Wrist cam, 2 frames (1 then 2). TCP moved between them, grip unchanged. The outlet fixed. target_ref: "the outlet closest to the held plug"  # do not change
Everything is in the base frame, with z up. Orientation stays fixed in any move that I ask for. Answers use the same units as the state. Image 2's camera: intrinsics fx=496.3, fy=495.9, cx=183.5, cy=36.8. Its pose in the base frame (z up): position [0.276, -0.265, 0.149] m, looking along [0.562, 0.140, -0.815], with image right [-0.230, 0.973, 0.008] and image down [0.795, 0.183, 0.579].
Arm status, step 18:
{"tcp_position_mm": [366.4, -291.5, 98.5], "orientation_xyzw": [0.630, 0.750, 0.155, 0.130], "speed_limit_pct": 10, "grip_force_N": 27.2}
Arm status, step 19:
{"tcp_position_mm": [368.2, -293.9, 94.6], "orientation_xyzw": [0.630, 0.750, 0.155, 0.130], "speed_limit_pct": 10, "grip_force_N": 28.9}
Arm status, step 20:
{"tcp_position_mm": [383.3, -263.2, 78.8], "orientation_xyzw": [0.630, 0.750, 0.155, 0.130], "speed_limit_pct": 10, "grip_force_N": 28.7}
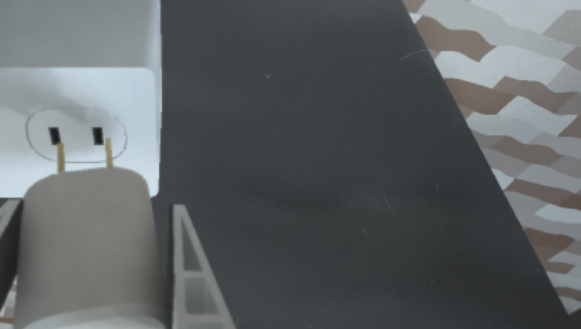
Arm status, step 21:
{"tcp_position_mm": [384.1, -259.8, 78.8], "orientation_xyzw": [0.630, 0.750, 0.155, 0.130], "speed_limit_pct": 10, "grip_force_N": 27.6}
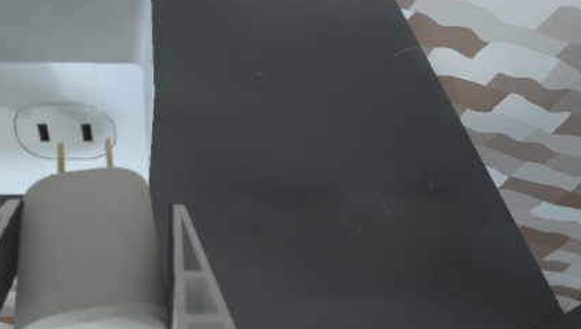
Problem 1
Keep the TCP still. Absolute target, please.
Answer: [384.1, -259.8, 78.8]
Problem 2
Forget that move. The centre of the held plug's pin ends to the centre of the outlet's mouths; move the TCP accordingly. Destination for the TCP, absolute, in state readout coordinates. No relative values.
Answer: [388.1, -266.3, 70.9]
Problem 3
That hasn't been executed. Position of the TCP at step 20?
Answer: [383.3, -263.2, 78.8]
